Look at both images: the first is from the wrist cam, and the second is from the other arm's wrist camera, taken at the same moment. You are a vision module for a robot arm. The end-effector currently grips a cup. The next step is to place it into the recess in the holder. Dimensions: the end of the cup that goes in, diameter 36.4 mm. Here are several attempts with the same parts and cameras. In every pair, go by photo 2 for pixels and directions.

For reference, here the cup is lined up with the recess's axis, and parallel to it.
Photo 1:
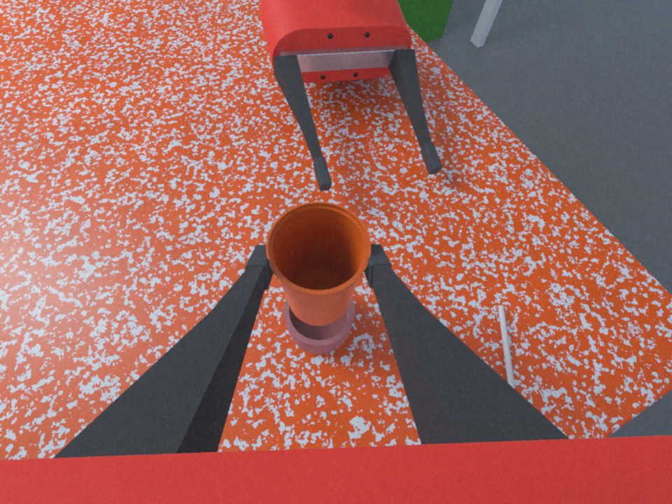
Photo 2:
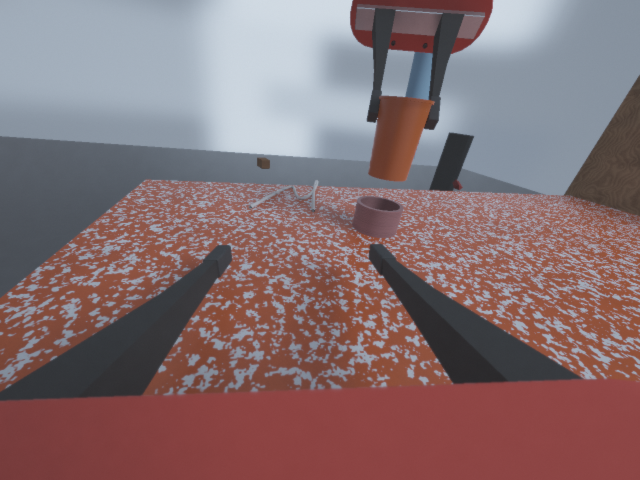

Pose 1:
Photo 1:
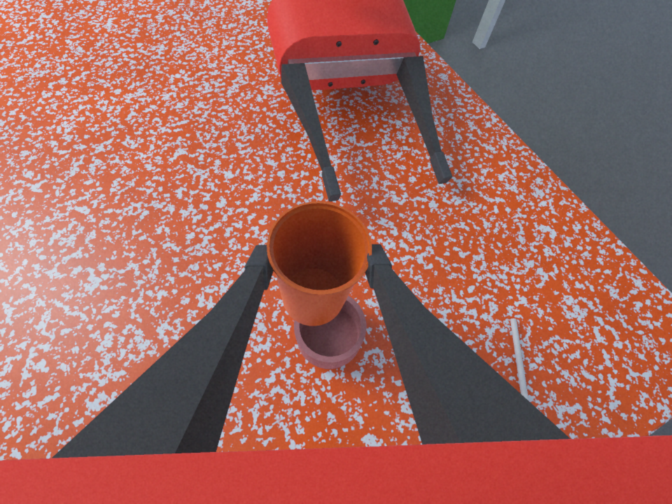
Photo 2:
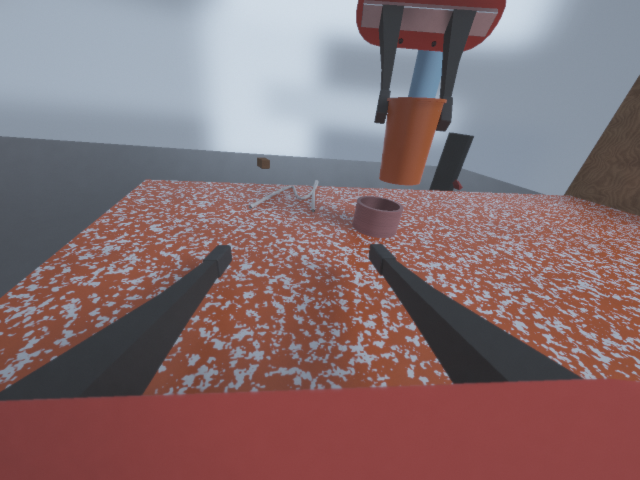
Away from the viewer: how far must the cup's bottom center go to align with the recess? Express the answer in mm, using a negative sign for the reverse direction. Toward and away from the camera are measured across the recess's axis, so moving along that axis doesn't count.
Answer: 8.9
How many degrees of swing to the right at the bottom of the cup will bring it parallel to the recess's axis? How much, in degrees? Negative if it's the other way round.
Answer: -3.7
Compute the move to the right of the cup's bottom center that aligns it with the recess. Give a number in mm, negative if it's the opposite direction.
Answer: -11.8
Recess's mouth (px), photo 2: (380, 203)
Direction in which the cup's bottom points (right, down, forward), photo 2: [-0.04, 0.87, 0.49]
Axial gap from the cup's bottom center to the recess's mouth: 27.6 mm

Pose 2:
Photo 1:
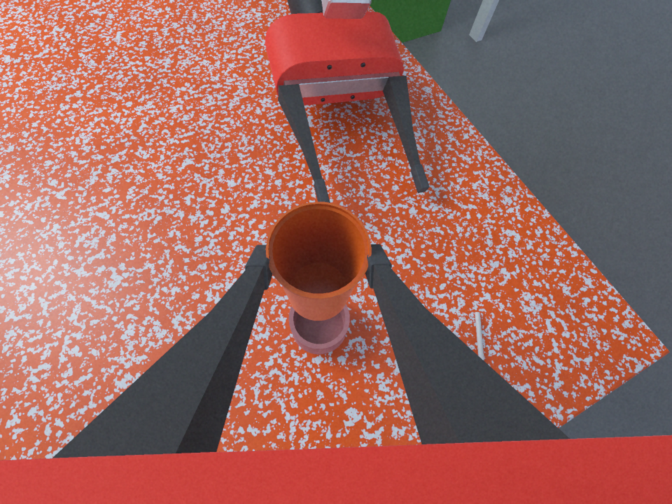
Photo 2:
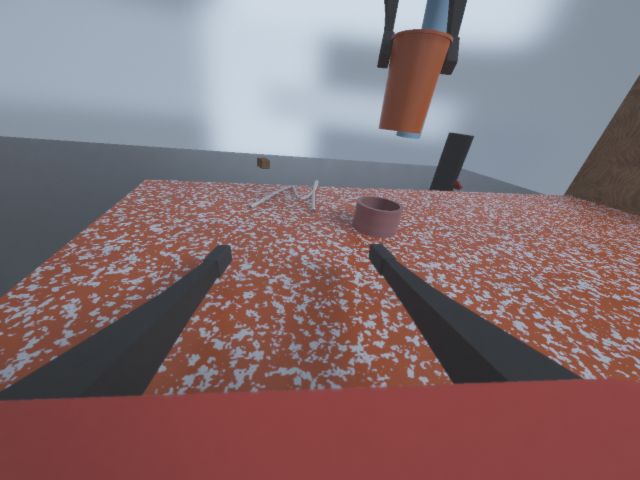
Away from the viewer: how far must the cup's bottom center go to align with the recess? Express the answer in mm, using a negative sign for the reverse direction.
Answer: -0.5
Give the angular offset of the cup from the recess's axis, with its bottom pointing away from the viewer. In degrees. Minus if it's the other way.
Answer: -2.0
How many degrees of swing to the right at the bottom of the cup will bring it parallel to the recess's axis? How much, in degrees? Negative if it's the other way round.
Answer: -0.5
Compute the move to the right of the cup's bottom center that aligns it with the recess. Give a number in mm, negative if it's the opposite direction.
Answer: -0.6
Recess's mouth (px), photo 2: (380, 203)
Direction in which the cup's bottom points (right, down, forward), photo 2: [-0.11, 0.88, 0.47]
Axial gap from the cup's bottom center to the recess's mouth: 66.9 mm

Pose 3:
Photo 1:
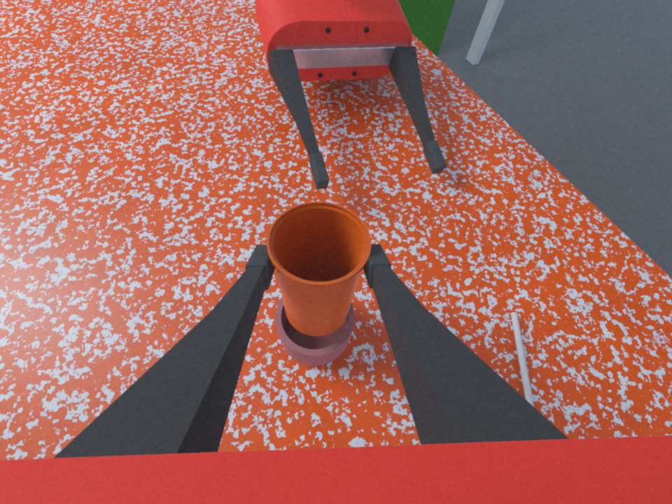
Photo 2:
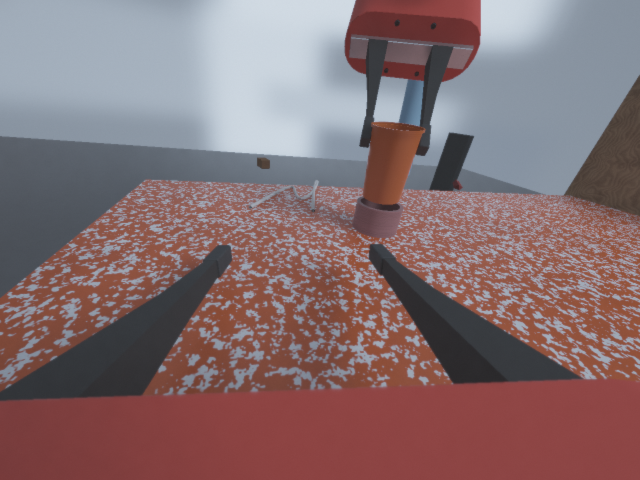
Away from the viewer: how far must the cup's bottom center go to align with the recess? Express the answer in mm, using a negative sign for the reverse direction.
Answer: 2.9
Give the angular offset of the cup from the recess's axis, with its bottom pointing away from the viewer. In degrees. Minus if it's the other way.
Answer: 5.7
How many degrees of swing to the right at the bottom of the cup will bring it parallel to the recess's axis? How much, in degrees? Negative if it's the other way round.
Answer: -0.4
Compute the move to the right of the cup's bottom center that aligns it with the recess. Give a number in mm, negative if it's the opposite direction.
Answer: 0.9
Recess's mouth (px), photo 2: (380, 203)
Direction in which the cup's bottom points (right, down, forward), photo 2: [-0.07, 0.81, 0.58]
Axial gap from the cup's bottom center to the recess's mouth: 7.7 mm

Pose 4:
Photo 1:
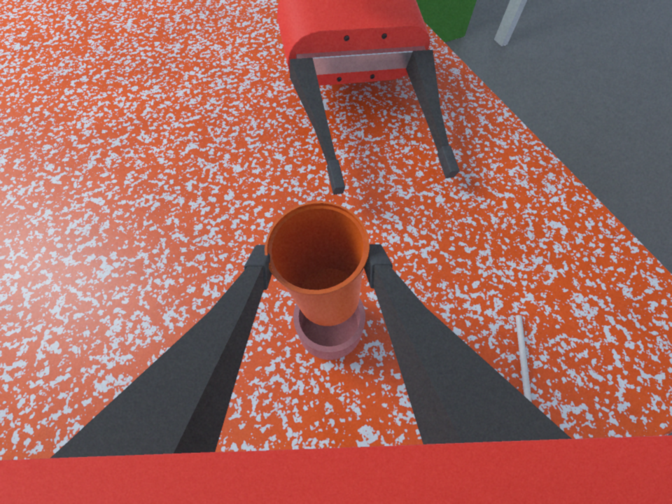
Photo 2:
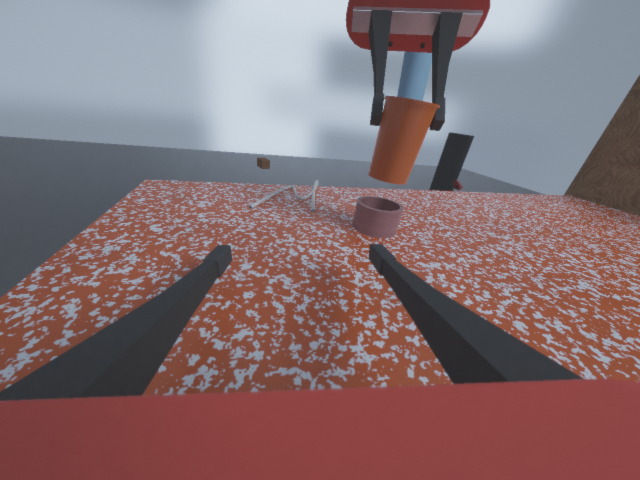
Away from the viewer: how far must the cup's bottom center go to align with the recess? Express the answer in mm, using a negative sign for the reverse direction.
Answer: 4.1
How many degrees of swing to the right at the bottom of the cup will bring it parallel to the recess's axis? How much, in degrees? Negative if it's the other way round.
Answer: 3.6
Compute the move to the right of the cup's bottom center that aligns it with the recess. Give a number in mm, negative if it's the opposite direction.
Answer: -0.5
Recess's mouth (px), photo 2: (380, 203)
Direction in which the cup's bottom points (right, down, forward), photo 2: [-0.17, 0.85, 0.50]
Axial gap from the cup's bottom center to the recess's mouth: 26.4 mm
